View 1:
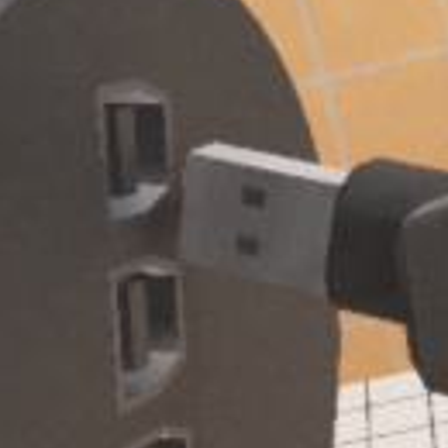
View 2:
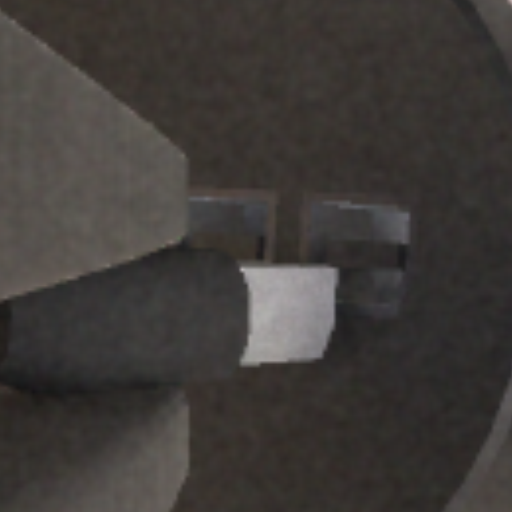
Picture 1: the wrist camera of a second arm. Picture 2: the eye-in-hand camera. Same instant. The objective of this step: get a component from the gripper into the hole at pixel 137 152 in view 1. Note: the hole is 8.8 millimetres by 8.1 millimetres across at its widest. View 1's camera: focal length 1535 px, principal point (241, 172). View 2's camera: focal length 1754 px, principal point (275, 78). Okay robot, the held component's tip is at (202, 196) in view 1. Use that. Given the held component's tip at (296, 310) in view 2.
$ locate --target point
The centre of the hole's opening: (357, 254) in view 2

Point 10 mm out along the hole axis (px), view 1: (261, 154)
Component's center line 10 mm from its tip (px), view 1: (326, 225)
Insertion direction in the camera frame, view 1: [-0.88, -0.02, 0.47]
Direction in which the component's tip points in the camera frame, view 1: [-0.90, -0.20, 0.39]
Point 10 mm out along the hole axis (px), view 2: (301, 249)
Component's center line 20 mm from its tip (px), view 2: (125, 316)
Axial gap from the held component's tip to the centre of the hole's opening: 2.4 mm
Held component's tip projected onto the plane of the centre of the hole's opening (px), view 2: (310, 310)
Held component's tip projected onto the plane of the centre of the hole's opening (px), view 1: (174, 195)
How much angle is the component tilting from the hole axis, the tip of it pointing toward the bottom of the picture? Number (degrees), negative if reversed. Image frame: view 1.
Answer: -10
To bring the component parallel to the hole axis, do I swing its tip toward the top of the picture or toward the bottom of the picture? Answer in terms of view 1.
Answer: Down
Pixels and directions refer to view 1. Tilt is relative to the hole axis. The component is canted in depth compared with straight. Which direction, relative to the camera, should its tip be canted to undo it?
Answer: Away from the camera
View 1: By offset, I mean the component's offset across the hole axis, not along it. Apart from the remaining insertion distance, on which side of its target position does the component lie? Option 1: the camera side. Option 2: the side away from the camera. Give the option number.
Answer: 2
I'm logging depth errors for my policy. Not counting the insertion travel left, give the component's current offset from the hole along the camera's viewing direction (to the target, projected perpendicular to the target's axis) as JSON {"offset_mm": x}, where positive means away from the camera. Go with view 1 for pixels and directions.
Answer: {"offset_mm": 5.4}
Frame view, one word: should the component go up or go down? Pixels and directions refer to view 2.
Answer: up
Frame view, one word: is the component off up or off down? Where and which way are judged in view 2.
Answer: down
